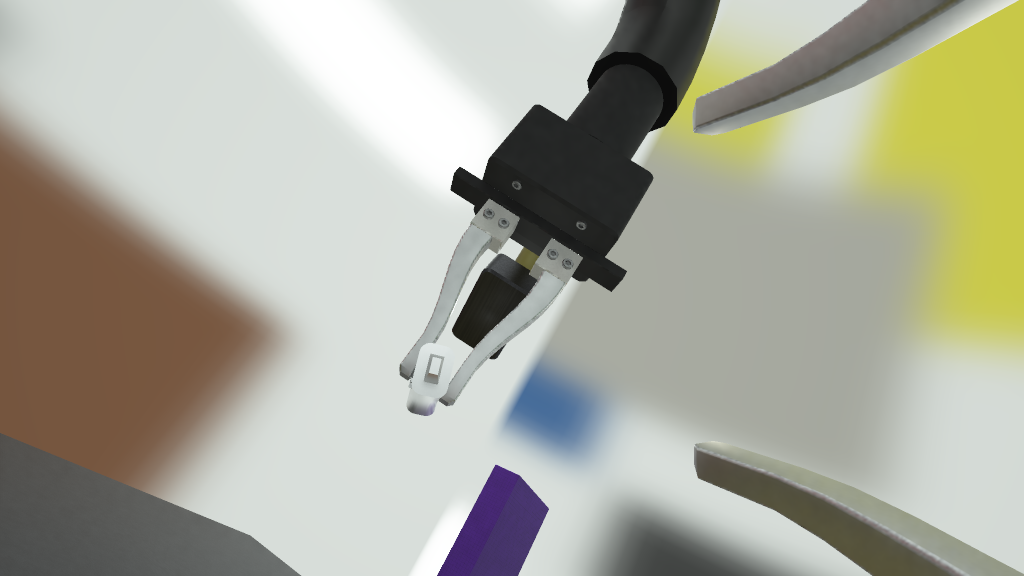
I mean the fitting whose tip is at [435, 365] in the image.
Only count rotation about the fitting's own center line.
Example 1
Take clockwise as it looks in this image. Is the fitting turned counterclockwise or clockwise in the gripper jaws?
counterclockwise
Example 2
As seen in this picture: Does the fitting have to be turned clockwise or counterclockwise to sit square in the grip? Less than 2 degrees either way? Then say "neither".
clockwise
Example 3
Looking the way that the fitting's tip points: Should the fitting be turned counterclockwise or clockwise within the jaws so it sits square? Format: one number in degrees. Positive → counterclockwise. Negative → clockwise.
21
